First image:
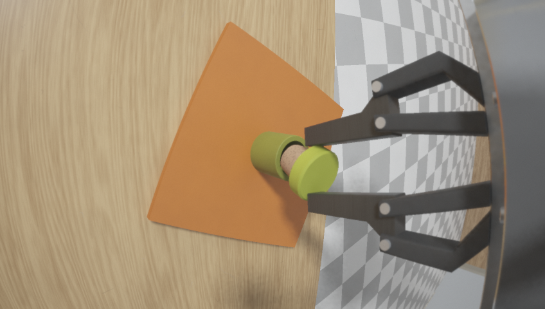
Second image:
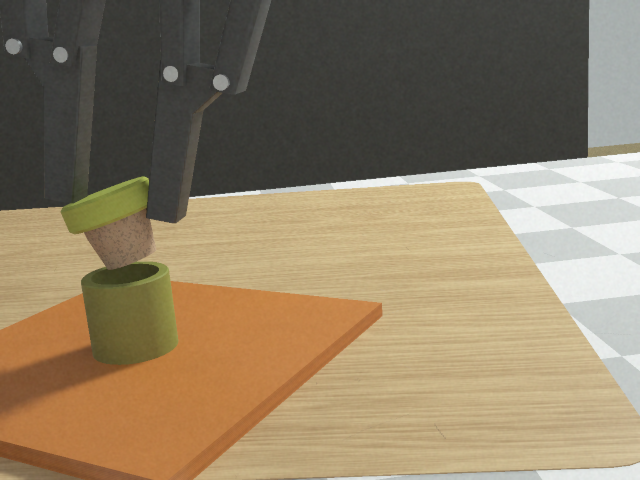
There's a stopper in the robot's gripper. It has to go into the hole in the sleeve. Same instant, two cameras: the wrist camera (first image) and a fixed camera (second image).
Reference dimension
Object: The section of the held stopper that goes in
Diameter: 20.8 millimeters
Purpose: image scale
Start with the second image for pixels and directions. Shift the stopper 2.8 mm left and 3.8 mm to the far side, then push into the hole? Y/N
No. That move goes the wrong way. Swing the stopper's back end 14° right and 7° to the near side, pivoting on its leading end. Shift the stopper 2.8 mm left and 3.8 mm to the near side. Then guide it straight in.
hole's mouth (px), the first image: (293, 158)
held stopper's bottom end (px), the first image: (292, 158)
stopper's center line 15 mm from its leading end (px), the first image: (309, 170)
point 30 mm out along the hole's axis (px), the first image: (333, 168)
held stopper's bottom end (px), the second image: (132, 259)
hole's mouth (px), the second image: (125, 273)
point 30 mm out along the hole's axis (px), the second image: (111, 181)
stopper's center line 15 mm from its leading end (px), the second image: (113, 216)
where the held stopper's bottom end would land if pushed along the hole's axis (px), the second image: (133, 269)
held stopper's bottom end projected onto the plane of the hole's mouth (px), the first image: (288, 157)
